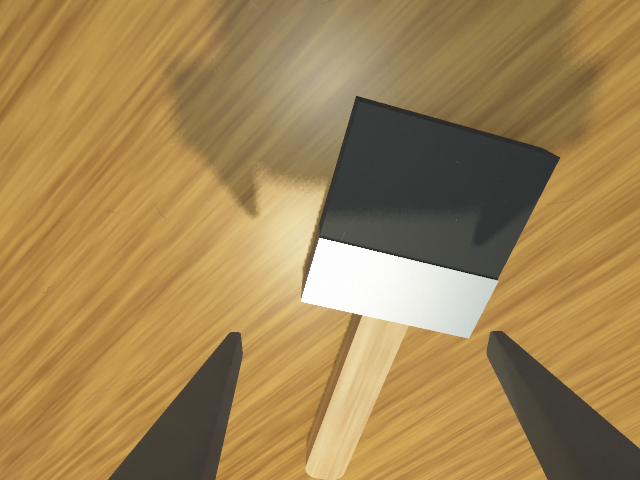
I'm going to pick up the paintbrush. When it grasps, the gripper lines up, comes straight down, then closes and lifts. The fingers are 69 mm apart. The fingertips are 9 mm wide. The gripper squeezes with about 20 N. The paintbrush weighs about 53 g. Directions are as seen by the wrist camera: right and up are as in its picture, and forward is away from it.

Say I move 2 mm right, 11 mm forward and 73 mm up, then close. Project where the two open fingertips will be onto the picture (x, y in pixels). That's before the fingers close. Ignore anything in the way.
(254, 96) and (479, 95)

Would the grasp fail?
Yes.
